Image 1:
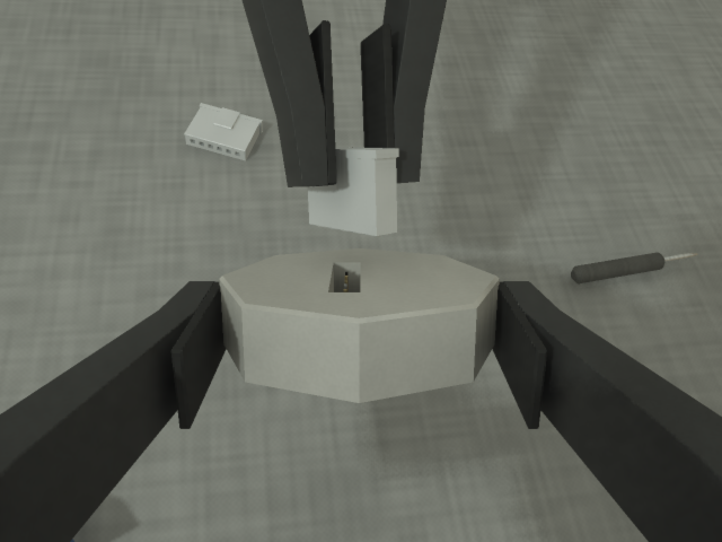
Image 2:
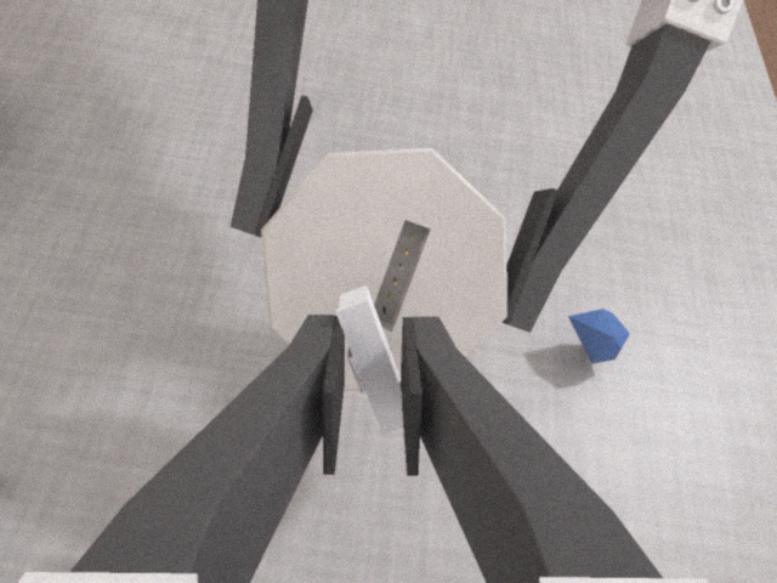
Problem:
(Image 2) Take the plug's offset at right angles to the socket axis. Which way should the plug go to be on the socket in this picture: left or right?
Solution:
right
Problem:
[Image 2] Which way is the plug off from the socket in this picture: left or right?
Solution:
left
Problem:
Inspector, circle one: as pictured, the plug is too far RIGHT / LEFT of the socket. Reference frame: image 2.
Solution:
Left
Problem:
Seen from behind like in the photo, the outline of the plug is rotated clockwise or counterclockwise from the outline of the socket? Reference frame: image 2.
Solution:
counterclockwise
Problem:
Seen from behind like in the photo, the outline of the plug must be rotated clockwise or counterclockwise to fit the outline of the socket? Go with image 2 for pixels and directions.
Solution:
clockwise
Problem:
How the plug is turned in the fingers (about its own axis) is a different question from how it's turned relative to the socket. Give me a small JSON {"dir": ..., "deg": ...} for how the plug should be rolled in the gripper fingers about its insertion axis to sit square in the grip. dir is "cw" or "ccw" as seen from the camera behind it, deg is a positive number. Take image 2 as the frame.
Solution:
{"dir": "cw", "deg": 21}
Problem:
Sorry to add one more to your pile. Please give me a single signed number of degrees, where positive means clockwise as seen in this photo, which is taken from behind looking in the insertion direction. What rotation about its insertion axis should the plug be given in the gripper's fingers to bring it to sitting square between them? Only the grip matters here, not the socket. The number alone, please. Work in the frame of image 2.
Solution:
21
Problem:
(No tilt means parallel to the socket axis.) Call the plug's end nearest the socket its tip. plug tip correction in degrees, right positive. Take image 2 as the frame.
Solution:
2
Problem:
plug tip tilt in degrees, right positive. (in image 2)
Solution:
-2
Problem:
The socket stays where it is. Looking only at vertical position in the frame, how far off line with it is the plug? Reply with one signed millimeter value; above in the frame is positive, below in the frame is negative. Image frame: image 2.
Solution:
-15 mm
